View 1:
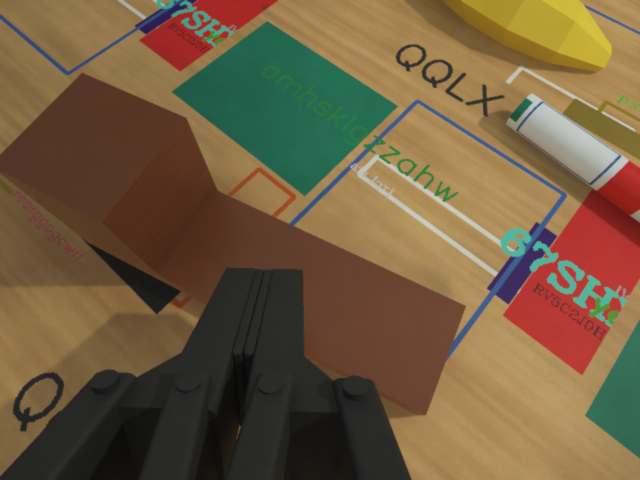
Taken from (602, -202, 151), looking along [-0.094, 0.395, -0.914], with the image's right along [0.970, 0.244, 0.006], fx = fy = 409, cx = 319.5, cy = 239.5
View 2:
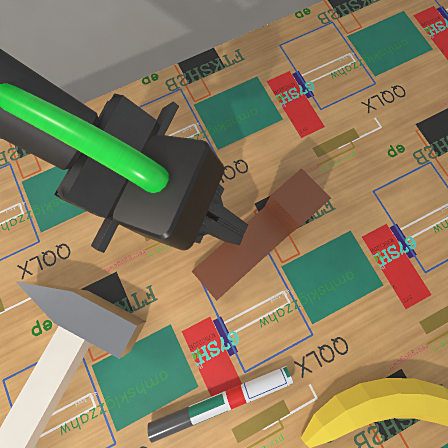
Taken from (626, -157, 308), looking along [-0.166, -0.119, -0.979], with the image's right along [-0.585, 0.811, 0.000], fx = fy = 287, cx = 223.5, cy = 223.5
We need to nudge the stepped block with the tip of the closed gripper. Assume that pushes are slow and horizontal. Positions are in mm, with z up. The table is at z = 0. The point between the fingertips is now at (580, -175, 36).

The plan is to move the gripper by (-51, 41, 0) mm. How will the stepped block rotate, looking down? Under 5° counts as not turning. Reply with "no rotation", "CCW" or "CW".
no rotation
